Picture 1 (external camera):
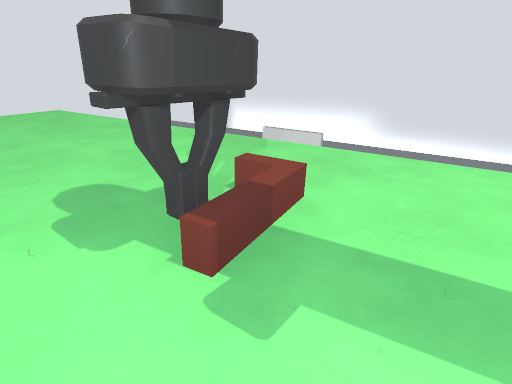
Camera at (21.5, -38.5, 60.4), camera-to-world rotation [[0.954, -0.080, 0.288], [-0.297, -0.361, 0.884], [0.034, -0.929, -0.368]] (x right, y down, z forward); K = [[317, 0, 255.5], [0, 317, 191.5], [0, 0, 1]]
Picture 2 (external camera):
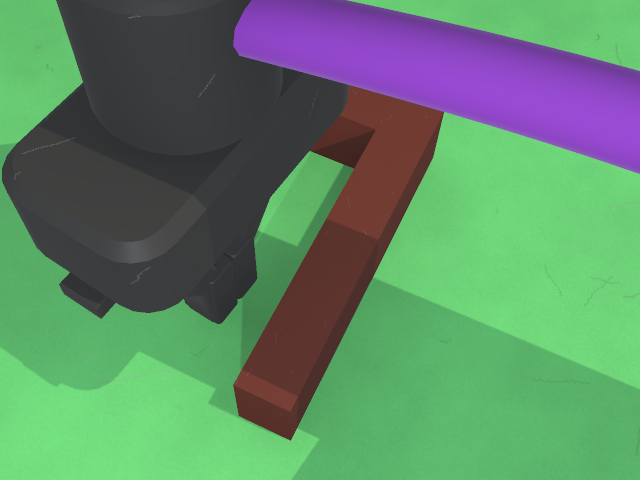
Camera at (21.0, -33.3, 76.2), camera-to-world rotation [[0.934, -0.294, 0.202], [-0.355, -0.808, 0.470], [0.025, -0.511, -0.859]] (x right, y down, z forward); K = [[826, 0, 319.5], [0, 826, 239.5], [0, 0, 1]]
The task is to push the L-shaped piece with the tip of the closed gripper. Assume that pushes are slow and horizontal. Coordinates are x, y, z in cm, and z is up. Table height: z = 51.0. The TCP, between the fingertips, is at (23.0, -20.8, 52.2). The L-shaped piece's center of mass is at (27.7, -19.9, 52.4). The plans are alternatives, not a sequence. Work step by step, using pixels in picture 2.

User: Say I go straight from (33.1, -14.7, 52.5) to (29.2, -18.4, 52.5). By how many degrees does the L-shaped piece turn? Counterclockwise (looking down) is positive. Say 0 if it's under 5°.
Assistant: Center of mass: (345, 221)
Path: (426, 70) to (369, 174)
The line of the push goes through the center of mass.
That leaves almost no lever to turn it.
Answer: 0

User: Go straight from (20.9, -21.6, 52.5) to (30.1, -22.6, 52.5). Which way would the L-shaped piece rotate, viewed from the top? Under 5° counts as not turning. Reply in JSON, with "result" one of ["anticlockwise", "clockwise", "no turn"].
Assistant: Center of mass: (345, 221)
Path: (164, 325) to (445, 264)
Looking along the push, its line passes 2.5 cm right of the center of mass.
Pushing on the right turns it counterclockwise.
Answer: {"result": "anticlockwise"}
